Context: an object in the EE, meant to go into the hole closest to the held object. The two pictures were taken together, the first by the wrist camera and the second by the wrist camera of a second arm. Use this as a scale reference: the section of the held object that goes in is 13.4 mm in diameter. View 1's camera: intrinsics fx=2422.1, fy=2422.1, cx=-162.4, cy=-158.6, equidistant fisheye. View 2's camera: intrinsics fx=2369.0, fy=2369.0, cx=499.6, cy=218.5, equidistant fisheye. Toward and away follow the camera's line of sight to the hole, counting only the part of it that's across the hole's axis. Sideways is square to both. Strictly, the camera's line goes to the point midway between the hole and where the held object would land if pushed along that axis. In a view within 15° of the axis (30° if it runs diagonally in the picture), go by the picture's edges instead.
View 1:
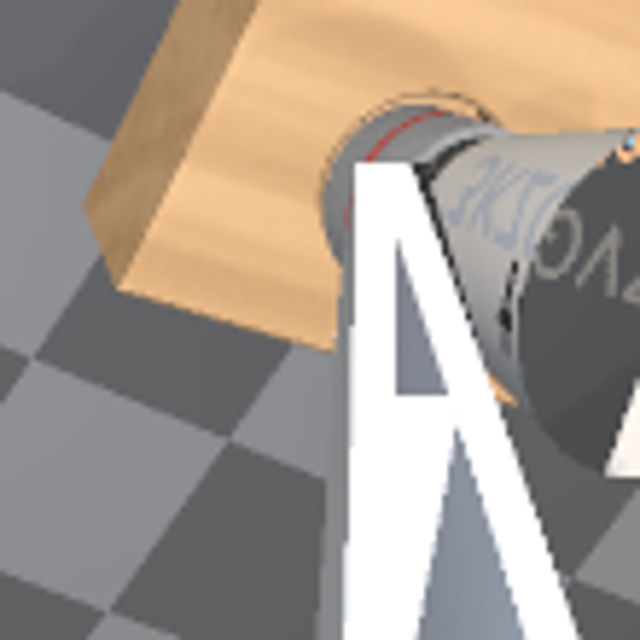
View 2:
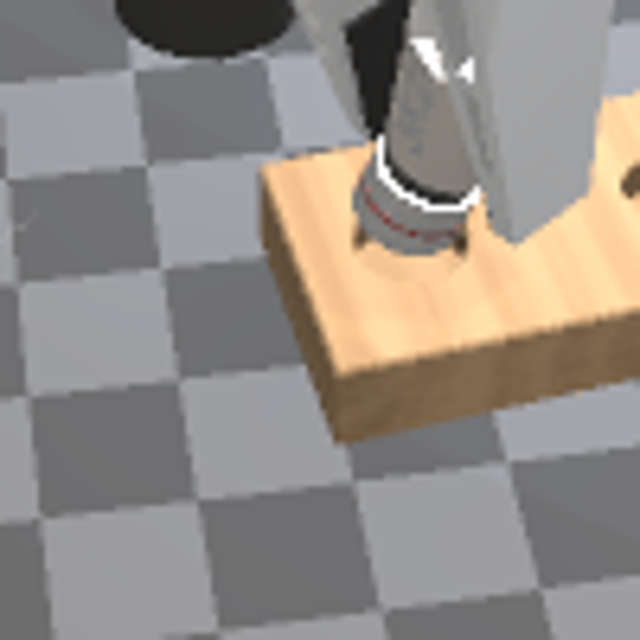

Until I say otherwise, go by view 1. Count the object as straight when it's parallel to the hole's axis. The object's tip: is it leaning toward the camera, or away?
away
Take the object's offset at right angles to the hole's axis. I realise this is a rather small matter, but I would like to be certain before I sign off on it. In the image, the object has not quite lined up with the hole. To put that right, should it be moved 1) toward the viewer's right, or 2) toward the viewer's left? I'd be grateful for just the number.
1
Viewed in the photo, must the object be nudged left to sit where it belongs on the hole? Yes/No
No
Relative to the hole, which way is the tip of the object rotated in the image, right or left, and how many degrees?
Left, 18 degrees
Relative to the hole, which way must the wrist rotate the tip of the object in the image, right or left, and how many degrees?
Right, 18 degrees
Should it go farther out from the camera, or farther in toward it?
Farther out from the camera, 1.4 mm.
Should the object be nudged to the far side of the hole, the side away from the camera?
Yes
